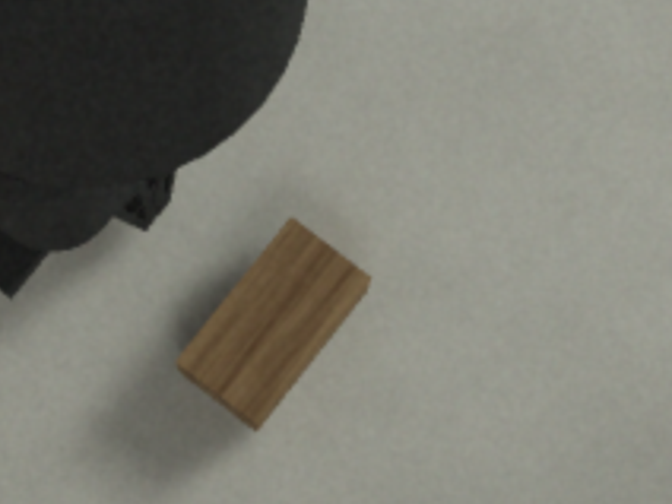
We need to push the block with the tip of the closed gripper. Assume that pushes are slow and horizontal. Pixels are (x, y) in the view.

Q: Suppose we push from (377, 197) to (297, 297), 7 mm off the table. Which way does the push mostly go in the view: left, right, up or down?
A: down

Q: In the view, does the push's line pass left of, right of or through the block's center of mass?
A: Through it

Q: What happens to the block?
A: It slides along with almost no turn.
